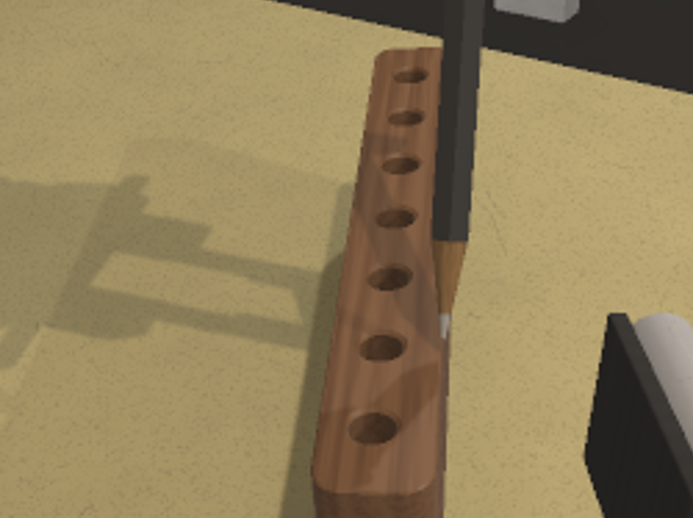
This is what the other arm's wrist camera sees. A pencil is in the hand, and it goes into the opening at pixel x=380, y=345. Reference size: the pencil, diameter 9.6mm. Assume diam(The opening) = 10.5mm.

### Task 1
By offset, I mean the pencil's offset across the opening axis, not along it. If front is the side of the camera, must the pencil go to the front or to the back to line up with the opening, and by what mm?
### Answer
To the back, 3.7 mm.
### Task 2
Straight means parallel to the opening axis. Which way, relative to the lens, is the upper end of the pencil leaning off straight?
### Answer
Away from the lens
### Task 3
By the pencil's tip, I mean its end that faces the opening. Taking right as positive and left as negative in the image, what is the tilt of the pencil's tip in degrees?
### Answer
-5°
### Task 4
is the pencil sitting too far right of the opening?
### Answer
yes
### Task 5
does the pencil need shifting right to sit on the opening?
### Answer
no
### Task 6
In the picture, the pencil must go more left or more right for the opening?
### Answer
More left
